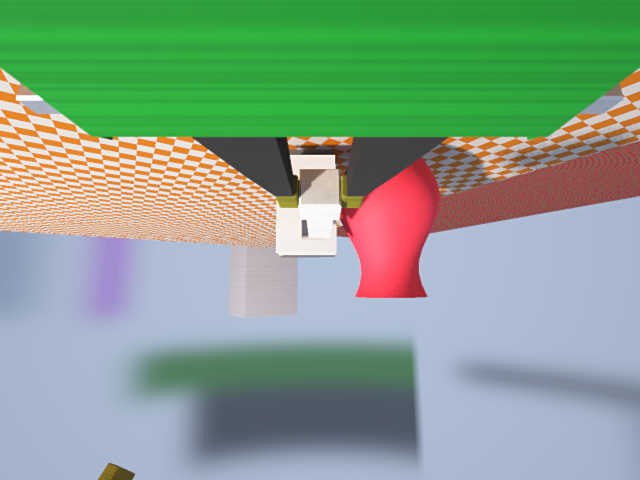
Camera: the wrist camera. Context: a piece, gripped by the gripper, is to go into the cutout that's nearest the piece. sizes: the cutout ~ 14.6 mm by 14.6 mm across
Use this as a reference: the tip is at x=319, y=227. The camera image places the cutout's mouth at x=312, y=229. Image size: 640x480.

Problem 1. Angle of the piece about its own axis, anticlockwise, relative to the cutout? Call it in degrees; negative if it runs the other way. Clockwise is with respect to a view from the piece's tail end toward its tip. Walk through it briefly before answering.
Across its tip, its midline runs from x=309, y=227 to x=330, y=227
Matched to the cutout, that would run from x=309, y=227 to x=330, y=227
So it's rolled about 0°
=> 0
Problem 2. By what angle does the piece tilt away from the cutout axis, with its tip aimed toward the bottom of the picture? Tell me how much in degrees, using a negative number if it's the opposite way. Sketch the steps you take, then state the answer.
Tip at x=319, y=227
50 mm back along its center line: x=319, y=196
If it were straight, that would be at x=319, y=208
The difference has a component of 12.6 px toward the top of the picture
At about 1.96 px/mm, that's 12.6 / 1.96 = 6.4 mm
Its tail end leans asin(6.4 / 50) = 7° that way, so its tip points toward the bottom of the picture
=> 7
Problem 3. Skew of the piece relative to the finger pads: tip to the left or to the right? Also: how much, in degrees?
0 deg
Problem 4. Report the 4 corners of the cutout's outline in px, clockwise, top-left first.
x=301, y=218, x=322, y=218, x=322, y=239, x=301, y=240
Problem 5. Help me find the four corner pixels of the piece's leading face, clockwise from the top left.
x=309, y=217, x=330, y=217, x=330, y=238, x=308, y=238
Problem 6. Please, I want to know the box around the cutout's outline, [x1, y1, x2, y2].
[301, 218, 322, 240]
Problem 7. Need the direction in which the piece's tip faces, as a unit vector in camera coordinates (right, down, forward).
[0.00, 0.27, 0.96]
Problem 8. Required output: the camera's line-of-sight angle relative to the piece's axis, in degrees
18 deg
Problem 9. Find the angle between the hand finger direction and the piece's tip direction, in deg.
3 deg
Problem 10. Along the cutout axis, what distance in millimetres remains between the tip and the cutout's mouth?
Can't tell exactly when looking along the axis: probably 0 to 16 mm. A look from the side would settle it.
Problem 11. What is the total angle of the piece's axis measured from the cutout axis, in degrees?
7 deg
